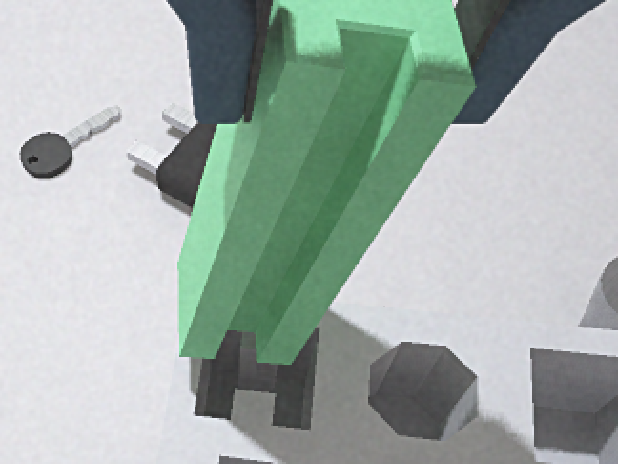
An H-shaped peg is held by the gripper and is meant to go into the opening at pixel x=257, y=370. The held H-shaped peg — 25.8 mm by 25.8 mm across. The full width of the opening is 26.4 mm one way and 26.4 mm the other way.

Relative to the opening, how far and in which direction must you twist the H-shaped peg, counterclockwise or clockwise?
Twist it 10° clockwise.
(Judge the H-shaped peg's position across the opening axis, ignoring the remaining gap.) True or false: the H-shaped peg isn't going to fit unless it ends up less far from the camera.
True
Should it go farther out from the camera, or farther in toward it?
Farther in toward the camera, 11.6 mm.
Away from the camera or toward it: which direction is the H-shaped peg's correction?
Toward the camera.
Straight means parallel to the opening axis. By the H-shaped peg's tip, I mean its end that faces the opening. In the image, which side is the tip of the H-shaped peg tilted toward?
Left
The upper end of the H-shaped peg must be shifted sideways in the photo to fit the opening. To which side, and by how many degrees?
Left, 13°
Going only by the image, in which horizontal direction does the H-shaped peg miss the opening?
Leftward
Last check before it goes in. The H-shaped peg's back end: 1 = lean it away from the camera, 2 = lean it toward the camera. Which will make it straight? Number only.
2
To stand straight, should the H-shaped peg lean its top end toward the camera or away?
toward
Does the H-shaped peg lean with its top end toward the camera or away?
away
